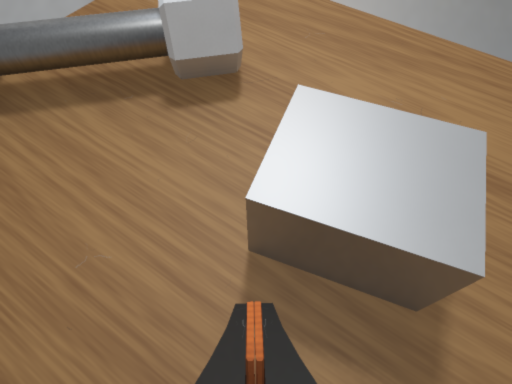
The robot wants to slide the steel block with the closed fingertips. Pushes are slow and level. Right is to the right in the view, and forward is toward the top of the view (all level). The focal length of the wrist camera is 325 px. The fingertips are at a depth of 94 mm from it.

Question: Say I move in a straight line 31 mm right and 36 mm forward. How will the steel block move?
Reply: It slides along with almost no turn.

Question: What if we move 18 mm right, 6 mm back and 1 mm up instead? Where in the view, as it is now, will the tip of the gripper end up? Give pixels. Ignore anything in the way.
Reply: [318, 340]

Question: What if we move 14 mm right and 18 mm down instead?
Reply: [296, 327]

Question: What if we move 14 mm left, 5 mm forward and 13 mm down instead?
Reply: [212, 307]
